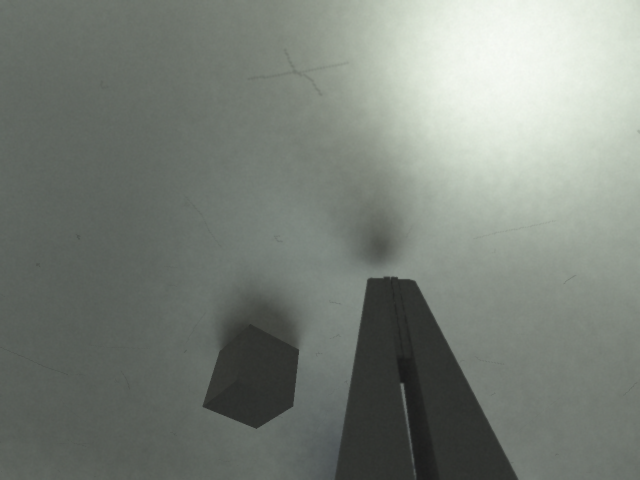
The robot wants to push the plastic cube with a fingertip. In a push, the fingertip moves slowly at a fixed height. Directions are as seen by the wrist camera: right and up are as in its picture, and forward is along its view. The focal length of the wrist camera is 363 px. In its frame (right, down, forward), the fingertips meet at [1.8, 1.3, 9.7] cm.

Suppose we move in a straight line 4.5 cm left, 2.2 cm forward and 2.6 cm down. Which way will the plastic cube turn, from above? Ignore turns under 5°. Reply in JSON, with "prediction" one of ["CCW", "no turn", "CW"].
{"prediction": "CCW"}
